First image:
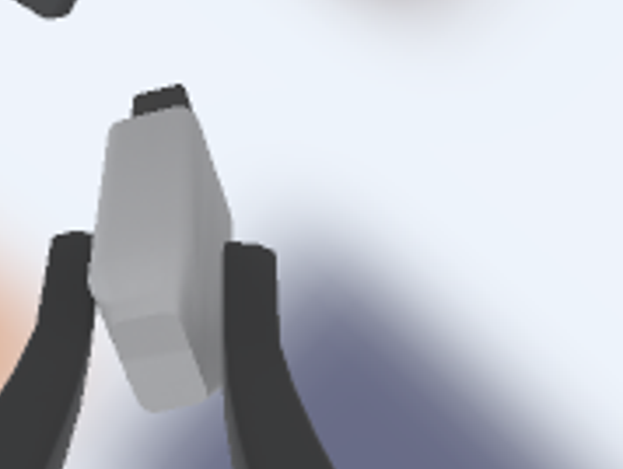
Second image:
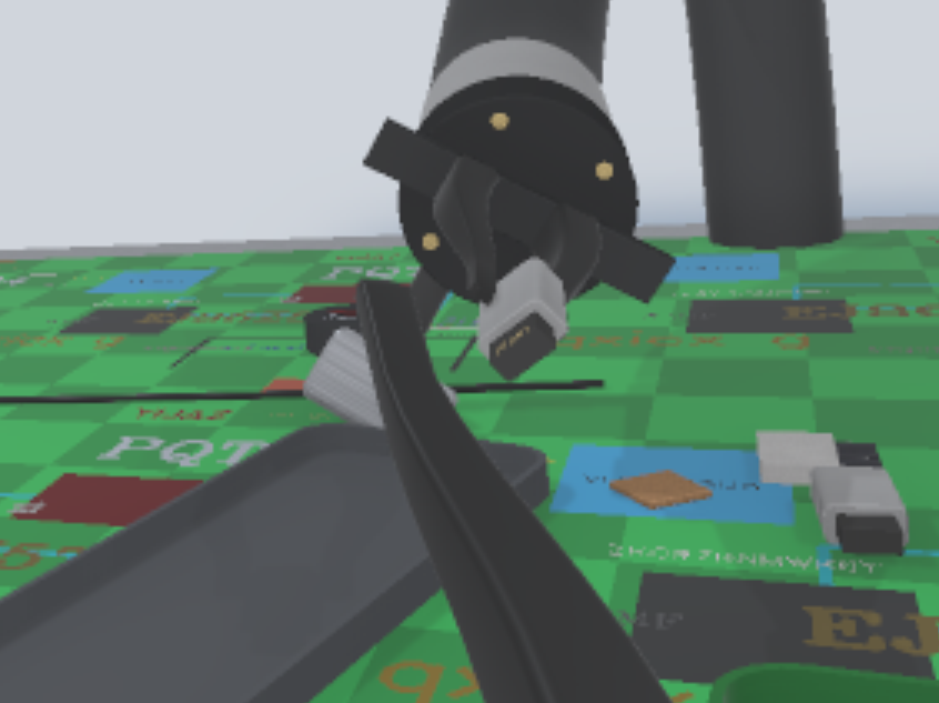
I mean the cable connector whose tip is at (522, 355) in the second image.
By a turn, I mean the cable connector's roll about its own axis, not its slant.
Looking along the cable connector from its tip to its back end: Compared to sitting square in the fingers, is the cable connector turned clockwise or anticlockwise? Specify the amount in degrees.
Clockwise, 20.3°

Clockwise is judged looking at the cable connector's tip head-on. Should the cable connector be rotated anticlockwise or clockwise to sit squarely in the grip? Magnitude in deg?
Anticlockwise, 20.3°

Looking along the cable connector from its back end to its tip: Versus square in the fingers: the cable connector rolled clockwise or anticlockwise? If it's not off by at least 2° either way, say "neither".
Anticlockwise

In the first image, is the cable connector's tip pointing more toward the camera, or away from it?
Away
